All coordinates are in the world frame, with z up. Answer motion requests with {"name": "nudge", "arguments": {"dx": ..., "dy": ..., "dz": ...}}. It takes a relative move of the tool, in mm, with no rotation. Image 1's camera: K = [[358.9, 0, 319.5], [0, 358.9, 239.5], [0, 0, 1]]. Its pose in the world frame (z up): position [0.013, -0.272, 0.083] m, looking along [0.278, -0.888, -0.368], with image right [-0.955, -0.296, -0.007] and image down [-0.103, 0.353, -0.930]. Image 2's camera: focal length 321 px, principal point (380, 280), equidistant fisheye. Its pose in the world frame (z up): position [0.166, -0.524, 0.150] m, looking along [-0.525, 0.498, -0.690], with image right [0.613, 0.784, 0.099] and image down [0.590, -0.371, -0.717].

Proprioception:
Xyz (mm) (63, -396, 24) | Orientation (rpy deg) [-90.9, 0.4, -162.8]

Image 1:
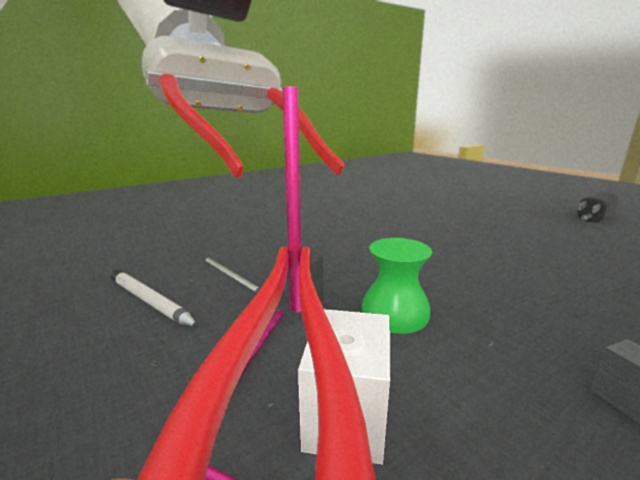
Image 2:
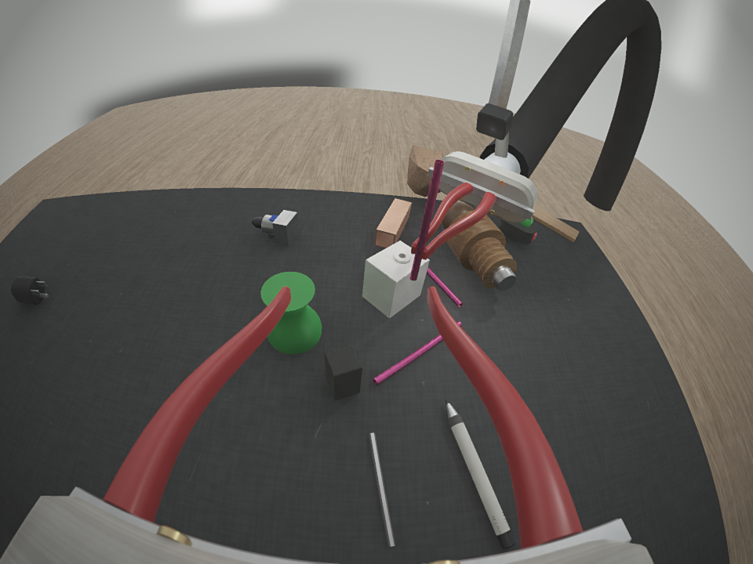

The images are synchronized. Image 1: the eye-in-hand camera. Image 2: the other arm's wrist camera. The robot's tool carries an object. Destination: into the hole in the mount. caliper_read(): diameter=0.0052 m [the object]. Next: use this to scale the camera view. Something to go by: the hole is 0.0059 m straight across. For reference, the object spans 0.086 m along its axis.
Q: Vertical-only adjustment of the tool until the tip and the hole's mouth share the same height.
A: {"name": "nudge", "arguments": {"dx": 0, "dy": 0, "dz": -2}}
